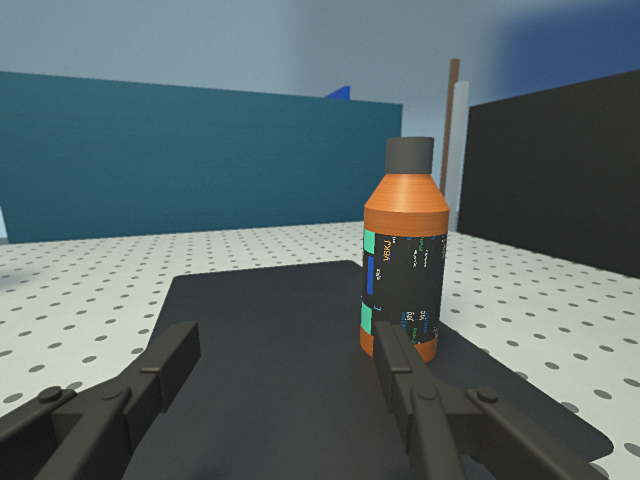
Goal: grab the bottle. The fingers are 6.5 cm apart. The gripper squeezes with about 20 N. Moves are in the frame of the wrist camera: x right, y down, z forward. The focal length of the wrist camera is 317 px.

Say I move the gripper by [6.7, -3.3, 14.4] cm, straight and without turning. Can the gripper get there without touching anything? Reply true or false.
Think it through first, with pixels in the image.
Path of the gripper's tip: [286, 339] to [385, 244]
Height above the table: 5.8 cm to 5.8 cm
After 7.4 cm, a finger hits the bottle at [414, 289].
Answer: false

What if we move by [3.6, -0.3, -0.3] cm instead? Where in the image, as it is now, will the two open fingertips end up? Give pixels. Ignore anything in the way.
[295, 333] and [472, 333]

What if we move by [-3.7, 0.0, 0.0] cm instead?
[101, 339] and [274, 339]

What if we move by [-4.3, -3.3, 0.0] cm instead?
[86, 251] and [259, 251]
